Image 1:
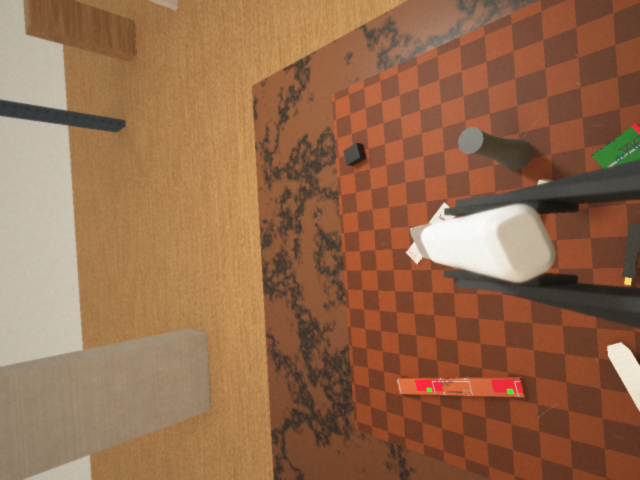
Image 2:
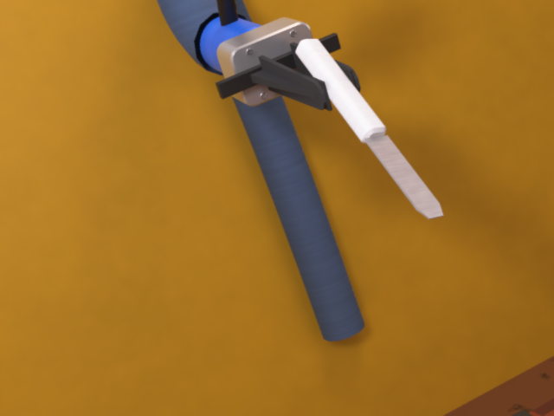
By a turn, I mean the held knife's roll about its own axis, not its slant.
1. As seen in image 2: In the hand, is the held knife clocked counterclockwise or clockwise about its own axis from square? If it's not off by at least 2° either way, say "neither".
clockwise
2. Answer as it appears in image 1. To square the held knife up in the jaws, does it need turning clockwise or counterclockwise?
clockwise
